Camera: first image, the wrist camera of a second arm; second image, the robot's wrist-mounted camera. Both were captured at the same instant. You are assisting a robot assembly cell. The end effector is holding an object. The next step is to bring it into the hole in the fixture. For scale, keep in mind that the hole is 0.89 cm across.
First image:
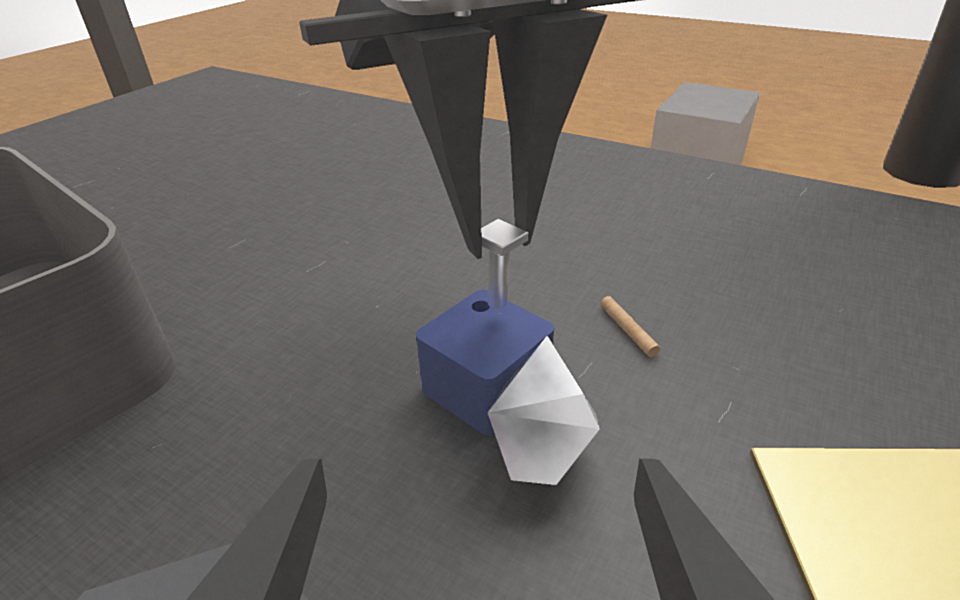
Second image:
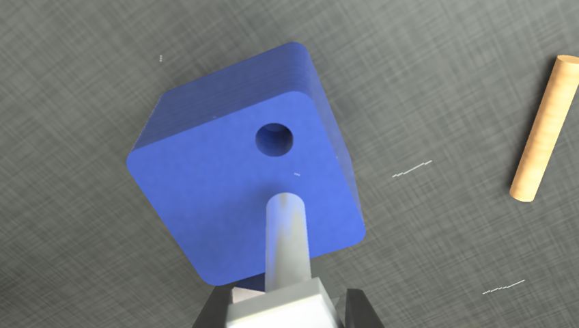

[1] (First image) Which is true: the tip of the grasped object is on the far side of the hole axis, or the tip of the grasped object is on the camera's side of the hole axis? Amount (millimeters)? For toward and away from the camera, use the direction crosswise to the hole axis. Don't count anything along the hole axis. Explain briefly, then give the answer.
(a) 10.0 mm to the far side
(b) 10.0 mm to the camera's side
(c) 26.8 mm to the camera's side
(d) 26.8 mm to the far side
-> The first image: tip at x=497, y=302, hole at x=480, y=306
The second image: tip at x=285, y=208, hole at x=274, y=140
Let g be the gap along the axis, d the offset away from the first image's camera, and s the offset to the right in the first image
s ≈ 7.7 mm
In the first image it looks 1.3 mm out along the axis: 0.79 g + 0.61 d - 0.01 s = 1.3
In the second image it looks 15.2 mm out along the axis: 0.48 g - 0.81 d + 0.33 s = 15.2
Solving: g = 9.5 mm, d = -10.0 mm
Answer: b
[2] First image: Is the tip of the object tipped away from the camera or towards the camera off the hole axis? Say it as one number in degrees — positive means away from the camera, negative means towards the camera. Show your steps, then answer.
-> Tip at x=497, y=302
30 mm back along its center line: x=499, y=245
If it were straight, that would be at x=497, y=245
The difference has a component of 0.1 px towards the camera
At about 1.26 px/mm, that's 0.1 / 1.26 = 0.1 mm
Its rear end leans asin(0.1 / 30) = 0° that way
Answer: 0
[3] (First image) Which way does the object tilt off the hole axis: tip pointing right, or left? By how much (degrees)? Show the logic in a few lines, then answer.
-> Tip at x=497, y=302
30 mm back along its center line: x=499, y=245
If it were straight, that would be at x=497, y=245
The difference has a component of 2.5 px right
At about 2.4 px/mm, that's 2.5 / 2.4 = 1.0 mm
Its rear end leans asin(1.0 / 30) = 2° that way, so its tip points left
Answer: 2° left
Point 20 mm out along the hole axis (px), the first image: x=479, y=270
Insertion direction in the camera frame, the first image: [0.02, 0.79, 0.61]
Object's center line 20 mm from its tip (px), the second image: x=287, y=271
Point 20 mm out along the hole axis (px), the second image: x=271, y=189
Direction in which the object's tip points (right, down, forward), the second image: [-0.03, -0.53, 0.85]
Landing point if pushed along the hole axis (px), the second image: x=285, y=185
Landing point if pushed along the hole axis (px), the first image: x=497, y=319
